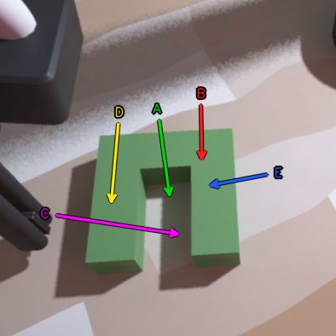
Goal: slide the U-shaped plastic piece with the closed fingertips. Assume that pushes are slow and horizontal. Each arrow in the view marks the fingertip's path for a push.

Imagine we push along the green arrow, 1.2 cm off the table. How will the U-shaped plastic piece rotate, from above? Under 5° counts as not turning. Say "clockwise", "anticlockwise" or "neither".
neither
